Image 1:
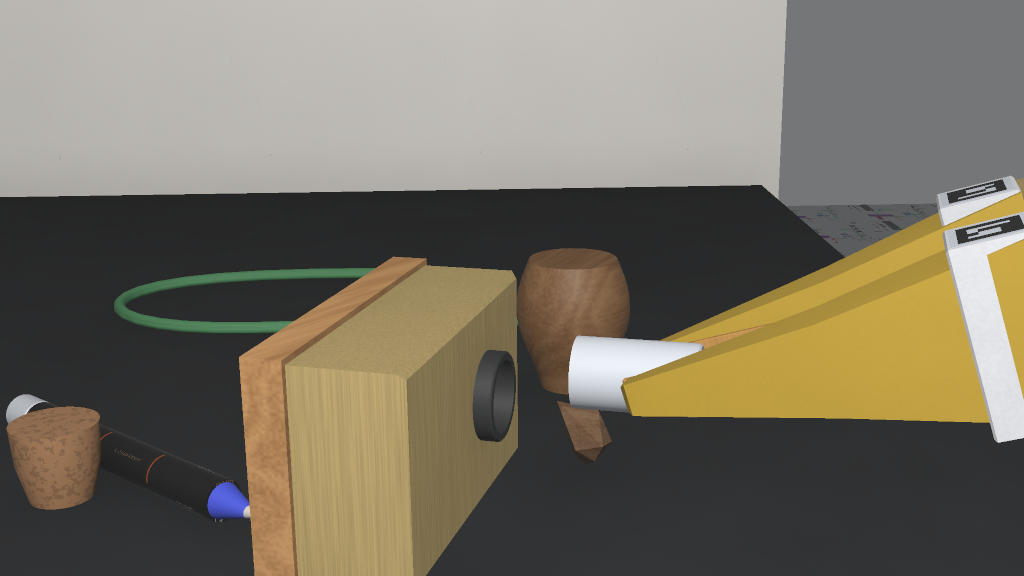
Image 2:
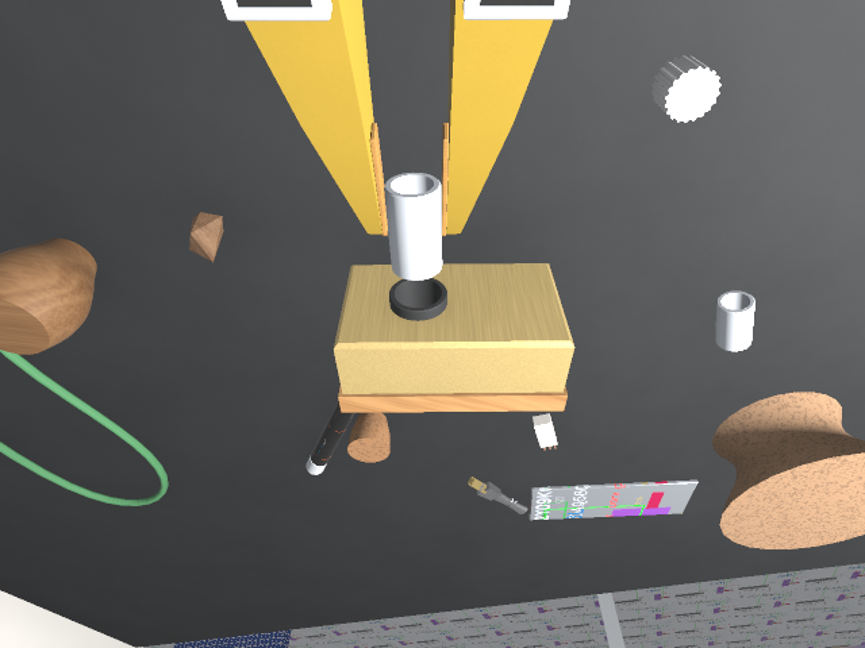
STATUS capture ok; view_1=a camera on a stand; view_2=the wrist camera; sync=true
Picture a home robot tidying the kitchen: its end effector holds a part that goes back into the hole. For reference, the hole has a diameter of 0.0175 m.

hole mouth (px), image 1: [504, 396]
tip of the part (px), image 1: [576, 371]
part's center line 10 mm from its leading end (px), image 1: [619, 374]
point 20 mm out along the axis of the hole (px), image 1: [587, 403]
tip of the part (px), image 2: [417, 265]
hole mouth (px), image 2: [418, 292]
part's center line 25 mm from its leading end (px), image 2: [413, 196]
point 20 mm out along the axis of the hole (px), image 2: [416, 246]
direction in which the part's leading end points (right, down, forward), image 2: [0.03, 0.74, 0.67]
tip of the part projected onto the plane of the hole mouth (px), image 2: [418, 306]
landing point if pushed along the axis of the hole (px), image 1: [503, 365]
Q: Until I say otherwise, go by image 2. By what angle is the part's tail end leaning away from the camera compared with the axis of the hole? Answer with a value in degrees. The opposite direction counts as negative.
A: 0
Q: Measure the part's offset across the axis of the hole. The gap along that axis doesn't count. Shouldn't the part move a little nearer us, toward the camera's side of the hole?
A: No
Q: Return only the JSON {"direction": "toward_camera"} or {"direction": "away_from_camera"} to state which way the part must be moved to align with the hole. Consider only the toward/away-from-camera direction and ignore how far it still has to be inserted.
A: {"direction": "away_from_camera"}
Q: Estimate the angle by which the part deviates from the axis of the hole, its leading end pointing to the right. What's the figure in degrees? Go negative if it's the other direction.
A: 1
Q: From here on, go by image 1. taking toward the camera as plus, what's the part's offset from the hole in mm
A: +3.0 mm
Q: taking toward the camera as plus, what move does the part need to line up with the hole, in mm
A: -3.0 mm
